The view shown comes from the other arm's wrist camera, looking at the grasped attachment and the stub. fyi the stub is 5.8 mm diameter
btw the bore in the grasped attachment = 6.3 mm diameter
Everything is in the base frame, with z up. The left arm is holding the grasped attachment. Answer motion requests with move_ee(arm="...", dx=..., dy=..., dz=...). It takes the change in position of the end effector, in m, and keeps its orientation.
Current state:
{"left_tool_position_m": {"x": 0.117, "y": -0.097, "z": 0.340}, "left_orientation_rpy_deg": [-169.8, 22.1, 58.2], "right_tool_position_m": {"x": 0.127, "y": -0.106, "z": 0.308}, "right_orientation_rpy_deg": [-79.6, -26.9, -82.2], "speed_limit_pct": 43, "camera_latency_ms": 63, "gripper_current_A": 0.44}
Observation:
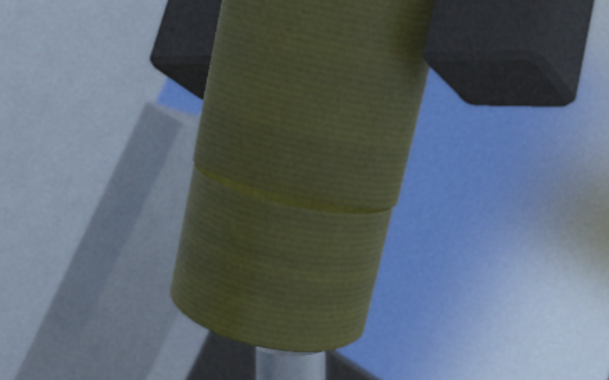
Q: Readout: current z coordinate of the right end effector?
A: 0.308 m
